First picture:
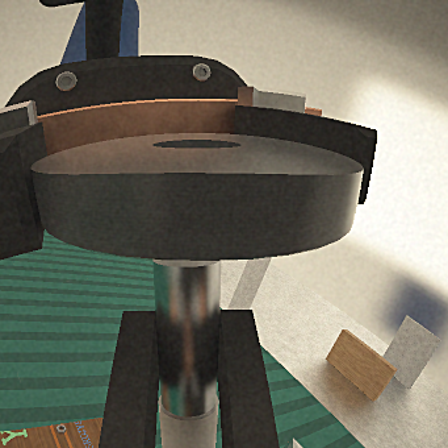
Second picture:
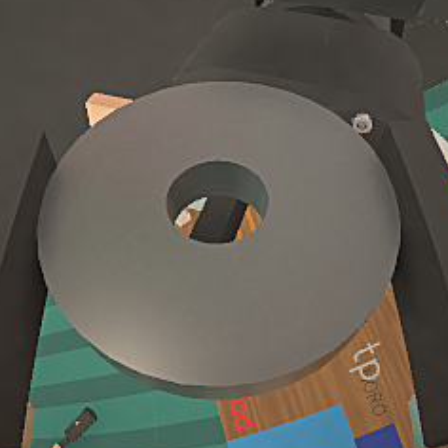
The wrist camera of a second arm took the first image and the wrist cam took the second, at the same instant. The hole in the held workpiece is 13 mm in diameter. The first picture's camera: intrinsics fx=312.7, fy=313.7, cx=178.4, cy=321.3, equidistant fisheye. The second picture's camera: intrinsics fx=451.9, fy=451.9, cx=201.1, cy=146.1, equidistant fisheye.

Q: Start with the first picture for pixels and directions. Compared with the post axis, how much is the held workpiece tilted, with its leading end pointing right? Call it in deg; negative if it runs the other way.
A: 0
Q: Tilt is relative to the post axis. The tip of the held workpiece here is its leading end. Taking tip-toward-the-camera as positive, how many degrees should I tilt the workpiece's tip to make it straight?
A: 14 degrees
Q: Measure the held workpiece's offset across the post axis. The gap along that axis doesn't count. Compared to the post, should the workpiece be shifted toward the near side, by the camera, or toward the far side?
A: Toward the far side, 5.2 mm.
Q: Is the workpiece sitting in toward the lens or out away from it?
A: in
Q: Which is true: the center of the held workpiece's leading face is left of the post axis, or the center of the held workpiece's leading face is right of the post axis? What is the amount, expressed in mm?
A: Right, 1.8 mm
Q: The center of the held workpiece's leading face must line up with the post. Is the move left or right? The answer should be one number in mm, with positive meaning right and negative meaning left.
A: -1.8
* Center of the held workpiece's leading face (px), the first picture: [197, 193]
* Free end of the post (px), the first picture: [187, 258]
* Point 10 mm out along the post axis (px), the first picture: [186, 202]
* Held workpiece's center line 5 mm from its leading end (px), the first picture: [197, 161]
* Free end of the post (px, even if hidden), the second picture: [226, 288]
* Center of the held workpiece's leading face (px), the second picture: [218, 232]
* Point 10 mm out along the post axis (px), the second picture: [220, 273]
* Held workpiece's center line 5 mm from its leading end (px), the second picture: [217, 212]
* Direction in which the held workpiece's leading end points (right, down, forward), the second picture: [0.06, 0.68, 0.73]
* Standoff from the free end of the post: 11.7 mm
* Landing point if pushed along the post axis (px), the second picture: [226, 255]
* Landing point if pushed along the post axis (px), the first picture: [197, 265]
